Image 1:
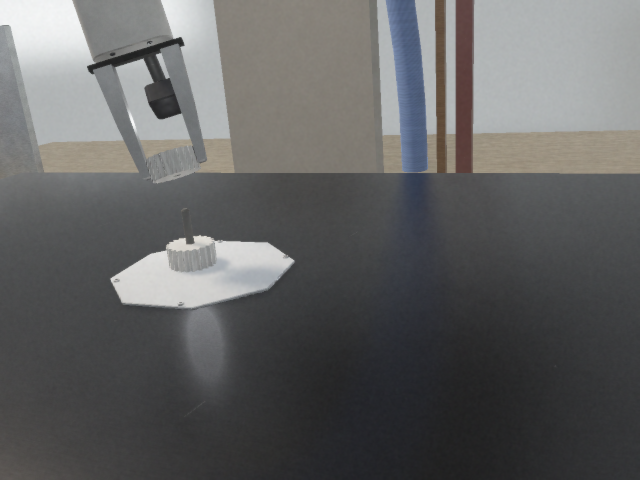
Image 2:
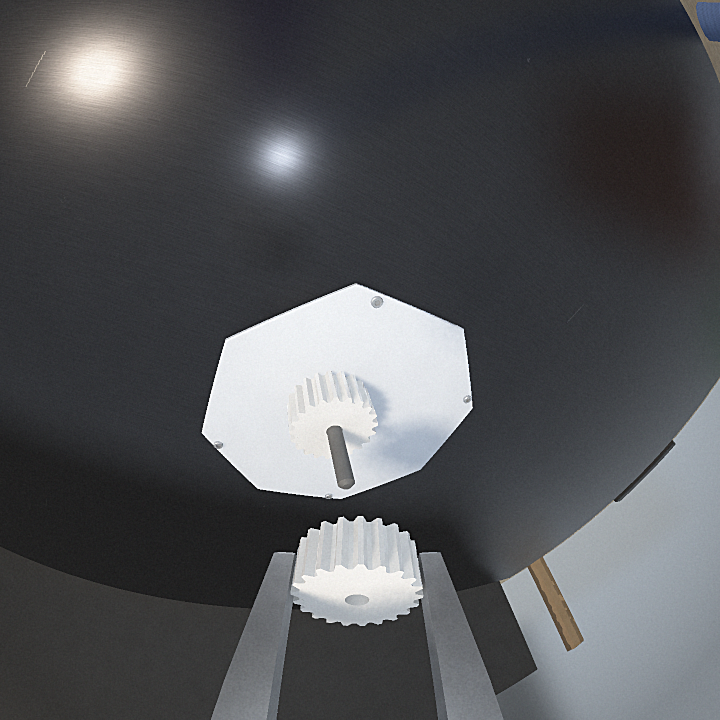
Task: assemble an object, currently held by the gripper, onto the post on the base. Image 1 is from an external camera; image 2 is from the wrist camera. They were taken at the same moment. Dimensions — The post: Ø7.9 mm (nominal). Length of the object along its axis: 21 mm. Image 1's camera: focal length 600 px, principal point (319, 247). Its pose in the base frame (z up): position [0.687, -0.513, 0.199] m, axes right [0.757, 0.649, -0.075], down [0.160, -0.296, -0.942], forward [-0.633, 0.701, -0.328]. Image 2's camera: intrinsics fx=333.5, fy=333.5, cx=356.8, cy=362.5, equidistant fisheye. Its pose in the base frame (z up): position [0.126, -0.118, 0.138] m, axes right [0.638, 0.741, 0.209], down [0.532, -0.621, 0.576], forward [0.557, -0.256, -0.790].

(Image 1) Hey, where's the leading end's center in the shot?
(177, 175)

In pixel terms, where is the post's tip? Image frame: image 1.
(185, 208)

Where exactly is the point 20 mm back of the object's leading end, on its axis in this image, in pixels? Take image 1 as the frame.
(169, 154)

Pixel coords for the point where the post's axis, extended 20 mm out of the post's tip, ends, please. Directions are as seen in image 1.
(181, 188)

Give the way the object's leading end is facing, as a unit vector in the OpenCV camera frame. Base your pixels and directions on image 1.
[0.31, 0.95, 0.07]

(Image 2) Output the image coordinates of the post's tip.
(347, 486)

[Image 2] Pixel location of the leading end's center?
(357, 554)

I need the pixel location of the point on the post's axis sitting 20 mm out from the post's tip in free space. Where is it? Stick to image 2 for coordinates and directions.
(356, 526)

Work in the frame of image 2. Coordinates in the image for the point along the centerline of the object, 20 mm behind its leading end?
(357, 597)

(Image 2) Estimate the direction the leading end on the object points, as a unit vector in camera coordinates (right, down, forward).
[0.00, -0.34, 0.94]

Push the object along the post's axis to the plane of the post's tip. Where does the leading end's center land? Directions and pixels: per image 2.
(341, 489)

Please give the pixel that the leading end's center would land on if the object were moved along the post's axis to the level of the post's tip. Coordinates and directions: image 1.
(182, 209)

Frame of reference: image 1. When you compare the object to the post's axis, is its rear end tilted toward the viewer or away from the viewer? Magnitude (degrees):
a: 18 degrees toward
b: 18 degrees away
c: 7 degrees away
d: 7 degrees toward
b

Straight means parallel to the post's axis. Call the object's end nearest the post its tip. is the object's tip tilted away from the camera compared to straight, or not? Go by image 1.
no

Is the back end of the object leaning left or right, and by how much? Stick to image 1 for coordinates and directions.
Left, 10°

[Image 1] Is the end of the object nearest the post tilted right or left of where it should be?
right
